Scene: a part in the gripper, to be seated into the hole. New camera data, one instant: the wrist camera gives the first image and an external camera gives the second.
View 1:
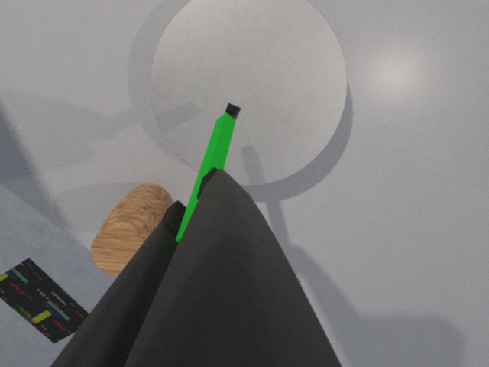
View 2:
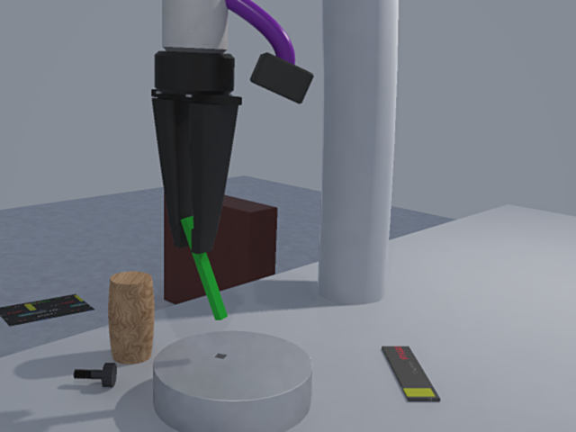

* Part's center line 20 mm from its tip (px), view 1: (220, 140)
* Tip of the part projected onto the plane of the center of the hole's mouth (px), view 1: (227, 111)
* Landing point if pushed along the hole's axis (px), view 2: (220, 354)
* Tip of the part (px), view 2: (221, 318)
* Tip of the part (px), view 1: (226, 120)
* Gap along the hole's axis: 31 mm
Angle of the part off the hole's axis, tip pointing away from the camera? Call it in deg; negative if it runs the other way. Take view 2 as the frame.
-8
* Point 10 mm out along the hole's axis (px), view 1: (232, 114)
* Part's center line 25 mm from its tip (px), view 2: (211, 289)
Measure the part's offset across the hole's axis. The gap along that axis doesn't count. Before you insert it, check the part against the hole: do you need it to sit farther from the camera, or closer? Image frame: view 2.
Closer
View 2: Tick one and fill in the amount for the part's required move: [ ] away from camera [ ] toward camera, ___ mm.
Toward camera, 3 mm
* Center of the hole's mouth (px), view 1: (232, 111)
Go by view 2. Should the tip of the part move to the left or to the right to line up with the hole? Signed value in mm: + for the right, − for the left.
0
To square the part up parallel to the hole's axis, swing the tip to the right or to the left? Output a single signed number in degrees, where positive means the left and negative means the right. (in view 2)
20
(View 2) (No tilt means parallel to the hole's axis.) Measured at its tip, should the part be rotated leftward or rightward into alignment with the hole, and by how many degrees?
Leftward, 20°
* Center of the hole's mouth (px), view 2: (220, 355)
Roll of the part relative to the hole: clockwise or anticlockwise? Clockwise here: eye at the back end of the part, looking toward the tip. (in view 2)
Clockwise
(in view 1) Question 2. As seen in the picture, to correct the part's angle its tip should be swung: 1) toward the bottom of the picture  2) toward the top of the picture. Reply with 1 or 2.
1
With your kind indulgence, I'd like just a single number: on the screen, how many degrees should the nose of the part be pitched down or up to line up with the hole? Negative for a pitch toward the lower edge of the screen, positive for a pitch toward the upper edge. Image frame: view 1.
-20°
